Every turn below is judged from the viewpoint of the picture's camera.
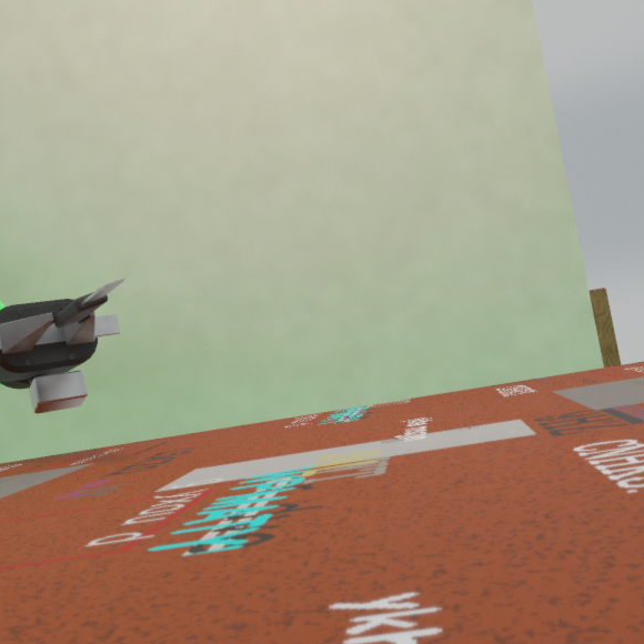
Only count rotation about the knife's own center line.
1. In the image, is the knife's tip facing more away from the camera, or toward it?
Toward
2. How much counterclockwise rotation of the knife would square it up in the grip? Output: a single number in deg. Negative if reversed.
-13
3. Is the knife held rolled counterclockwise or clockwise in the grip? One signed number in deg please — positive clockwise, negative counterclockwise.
-13
